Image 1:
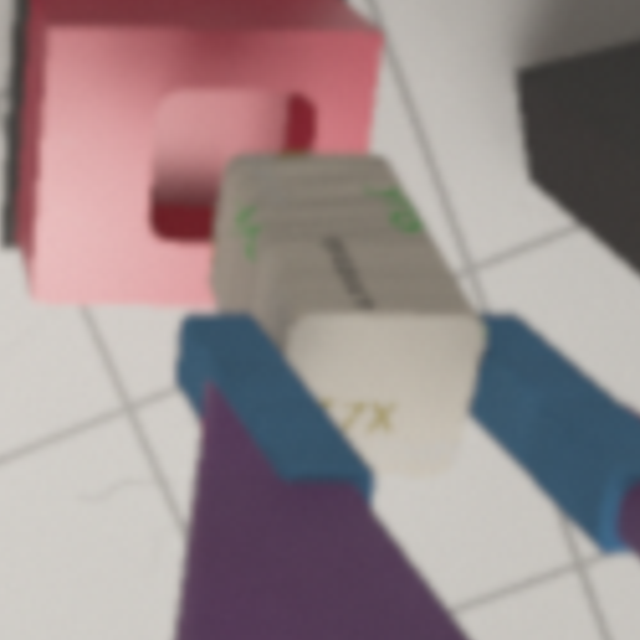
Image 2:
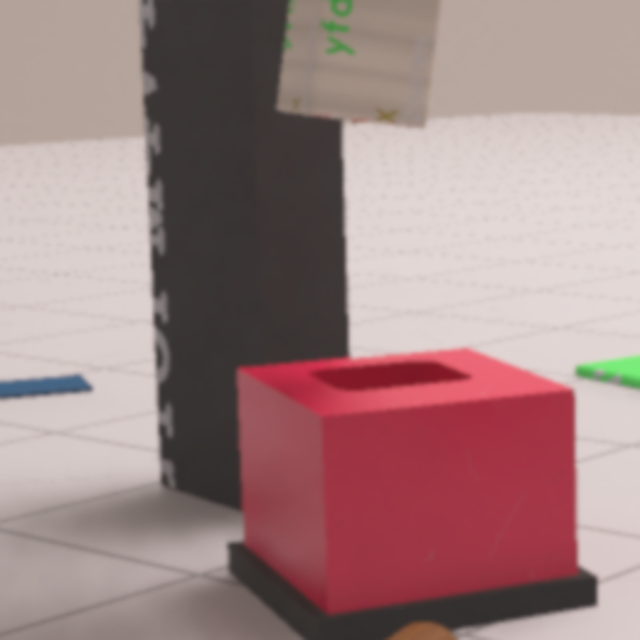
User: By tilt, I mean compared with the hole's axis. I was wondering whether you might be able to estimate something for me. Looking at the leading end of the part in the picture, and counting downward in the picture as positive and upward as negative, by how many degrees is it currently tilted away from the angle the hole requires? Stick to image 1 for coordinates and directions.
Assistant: -9°

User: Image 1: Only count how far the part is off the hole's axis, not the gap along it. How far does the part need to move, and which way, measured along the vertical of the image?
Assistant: 4 mm toward the bottom
